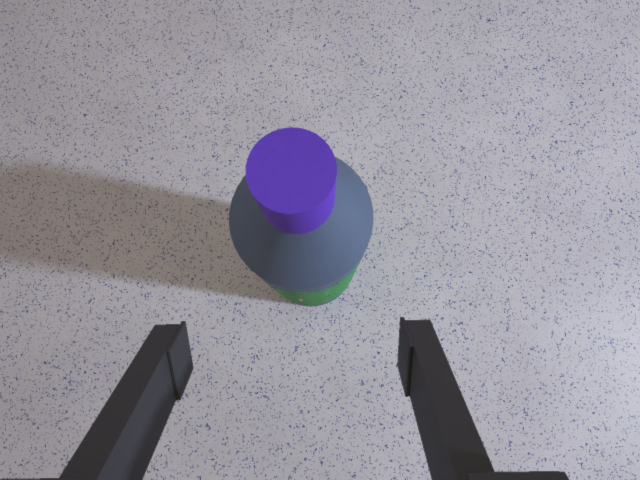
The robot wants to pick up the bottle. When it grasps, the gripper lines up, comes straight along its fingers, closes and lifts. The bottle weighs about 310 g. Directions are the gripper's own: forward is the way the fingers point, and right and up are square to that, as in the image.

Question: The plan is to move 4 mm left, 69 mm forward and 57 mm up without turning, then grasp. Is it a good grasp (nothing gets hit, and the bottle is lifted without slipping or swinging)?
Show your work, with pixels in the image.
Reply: Open fingertips: (208, 126) and (366, 123)
Their height above the table: 141 mm
Way in: clear.
The fingers overlap it by 53 mm from their tips.
Width at the pads: 25 mm
Once gripped, the pads press on it head-on.
Weight: about 310 g
Center of mass: (306, 241)
The pads can hold that.
Answer: Yes

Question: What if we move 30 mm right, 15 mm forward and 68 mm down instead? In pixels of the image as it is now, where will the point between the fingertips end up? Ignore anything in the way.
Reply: (378, 457)

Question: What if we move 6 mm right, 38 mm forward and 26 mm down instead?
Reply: (316, 337)
